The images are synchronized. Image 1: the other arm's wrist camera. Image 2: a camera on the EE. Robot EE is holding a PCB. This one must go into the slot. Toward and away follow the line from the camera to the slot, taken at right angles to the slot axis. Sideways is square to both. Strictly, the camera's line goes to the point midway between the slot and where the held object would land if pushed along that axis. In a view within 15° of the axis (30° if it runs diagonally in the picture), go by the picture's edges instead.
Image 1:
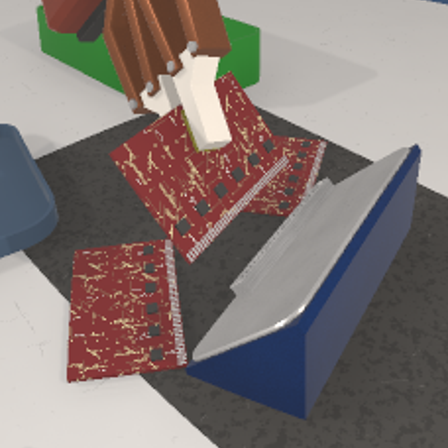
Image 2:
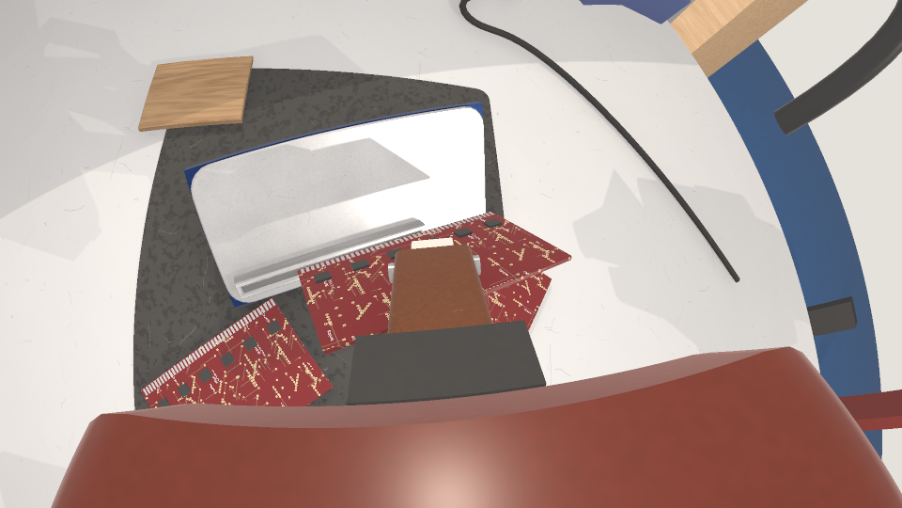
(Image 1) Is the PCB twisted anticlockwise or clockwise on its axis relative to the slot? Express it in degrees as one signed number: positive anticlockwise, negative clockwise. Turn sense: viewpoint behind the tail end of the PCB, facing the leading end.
0
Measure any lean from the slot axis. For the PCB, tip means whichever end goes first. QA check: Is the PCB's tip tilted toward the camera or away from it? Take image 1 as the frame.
The tip is tilted 3° away from the camera.
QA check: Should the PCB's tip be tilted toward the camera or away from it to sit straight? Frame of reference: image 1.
The tip should be tilted 3° toward the camera.
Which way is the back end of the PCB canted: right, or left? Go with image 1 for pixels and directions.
It's canted right.
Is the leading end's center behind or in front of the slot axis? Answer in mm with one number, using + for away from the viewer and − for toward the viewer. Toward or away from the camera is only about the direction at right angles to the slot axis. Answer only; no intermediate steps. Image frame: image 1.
-27.7
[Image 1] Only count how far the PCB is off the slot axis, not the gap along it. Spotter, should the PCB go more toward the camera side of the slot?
No
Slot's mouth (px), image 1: (283, 225)
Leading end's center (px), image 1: (245, 206)
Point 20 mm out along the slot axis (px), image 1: (257, 192)
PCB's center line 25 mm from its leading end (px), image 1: (211, 158)
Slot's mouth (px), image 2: (333, 261)
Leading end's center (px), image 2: (400, 239)
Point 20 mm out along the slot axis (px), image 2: (345, 284)
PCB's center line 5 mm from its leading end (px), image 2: (405, 244)
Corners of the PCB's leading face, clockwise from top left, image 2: (301, 268), (486, 212), (486, 215), (302, 272)
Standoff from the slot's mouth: 21.9 mm
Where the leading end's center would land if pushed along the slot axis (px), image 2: (382, 219)
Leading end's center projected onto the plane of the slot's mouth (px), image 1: (276, 246)
